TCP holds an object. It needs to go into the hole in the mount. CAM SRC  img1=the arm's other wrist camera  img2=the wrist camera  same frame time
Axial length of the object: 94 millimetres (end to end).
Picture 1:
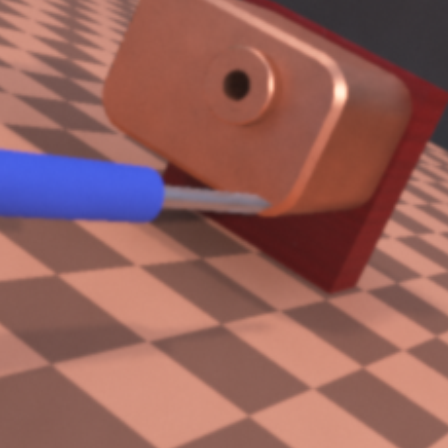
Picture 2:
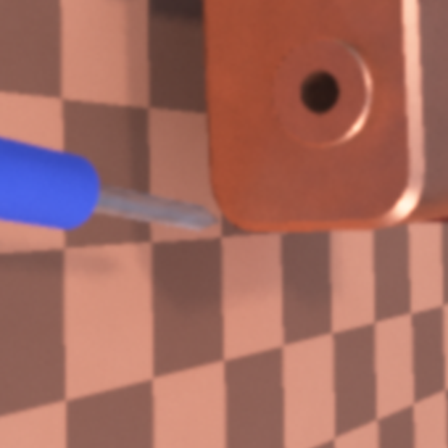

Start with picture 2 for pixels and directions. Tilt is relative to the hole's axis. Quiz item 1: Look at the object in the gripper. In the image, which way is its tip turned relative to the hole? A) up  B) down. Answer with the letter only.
B

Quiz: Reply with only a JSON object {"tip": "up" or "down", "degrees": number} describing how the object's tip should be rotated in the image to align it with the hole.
{"tip": "up", "degrees": 9.7}

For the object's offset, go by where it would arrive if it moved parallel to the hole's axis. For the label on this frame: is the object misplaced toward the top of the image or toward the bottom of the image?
Bottom

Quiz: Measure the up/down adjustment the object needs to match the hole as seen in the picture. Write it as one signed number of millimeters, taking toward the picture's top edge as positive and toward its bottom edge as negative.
+19.4 mm

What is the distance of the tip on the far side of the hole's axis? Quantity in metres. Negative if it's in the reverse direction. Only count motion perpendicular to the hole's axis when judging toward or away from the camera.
+0.0181

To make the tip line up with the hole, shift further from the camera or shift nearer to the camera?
nearer

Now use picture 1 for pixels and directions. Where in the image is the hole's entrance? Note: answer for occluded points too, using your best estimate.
(236, 85)

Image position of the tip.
(271, 205)

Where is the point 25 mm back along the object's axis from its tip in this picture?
(189, 198)

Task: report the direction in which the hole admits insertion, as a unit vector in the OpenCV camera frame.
[0.35, 0.00, 0.94]

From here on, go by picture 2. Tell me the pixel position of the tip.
(218, 221)

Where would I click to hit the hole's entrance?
(319, 92)

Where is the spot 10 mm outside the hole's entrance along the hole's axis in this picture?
(288, 89)

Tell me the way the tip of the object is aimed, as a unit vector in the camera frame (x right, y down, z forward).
[0.35, 0.17, 0.92]

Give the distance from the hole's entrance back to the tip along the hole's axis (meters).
0.0002

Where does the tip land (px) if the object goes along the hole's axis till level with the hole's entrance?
(219, 221)

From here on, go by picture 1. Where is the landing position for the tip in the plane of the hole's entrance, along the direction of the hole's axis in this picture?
(271, 205)

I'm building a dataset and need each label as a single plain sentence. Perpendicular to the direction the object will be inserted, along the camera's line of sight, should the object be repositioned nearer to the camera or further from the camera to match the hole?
It should be repositioned further from the camera.

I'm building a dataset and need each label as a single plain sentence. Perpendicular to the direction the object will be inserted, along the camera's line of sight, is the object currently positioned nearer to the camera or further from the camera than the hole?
It is positioned nearer to the camera.
